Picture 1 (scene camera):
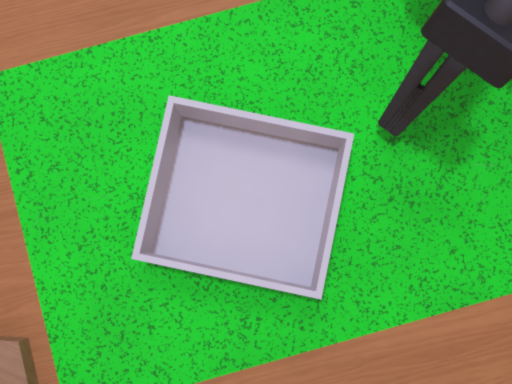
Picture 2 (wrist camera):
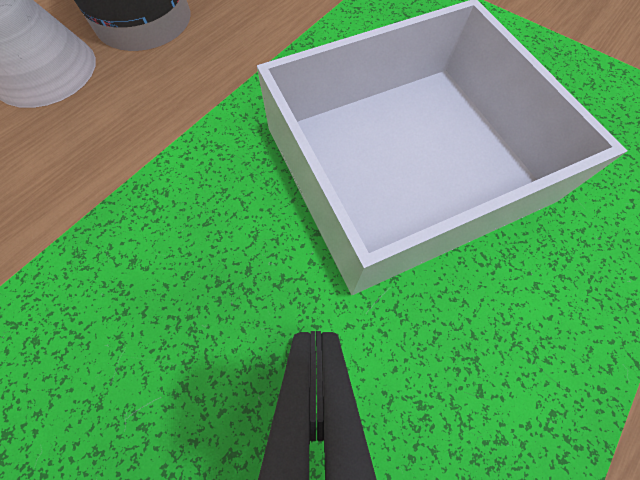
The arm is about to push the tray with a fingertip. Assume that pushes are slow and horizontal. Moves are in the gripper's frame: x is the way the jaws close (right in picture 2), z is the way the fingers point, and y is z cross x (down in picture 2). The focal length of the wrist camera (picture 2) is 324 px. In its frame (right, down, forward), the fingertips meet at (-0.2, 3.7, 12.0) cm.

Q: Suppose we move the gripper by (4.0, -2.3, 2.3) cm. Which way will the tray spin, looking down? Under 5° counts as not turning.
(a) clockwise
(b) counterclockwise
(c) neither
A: c
